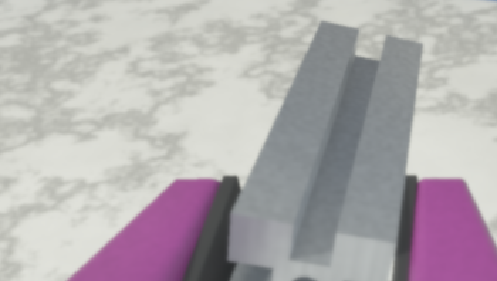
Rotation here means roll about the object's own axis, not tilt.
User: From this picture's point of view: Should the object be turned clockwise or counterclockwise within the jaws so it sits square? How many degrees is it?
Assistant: 13° counterclockwise
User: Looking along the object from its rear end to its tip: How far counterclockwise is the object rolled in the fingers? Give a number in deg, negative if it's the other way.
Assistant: -13
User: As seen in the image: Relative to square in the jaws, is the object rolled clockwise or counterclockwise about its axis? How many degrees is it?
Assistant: 13° clockwise
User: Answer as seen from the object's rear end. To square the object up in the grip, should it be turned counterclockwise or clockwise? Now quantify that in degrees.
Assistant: 13° counterclockwise
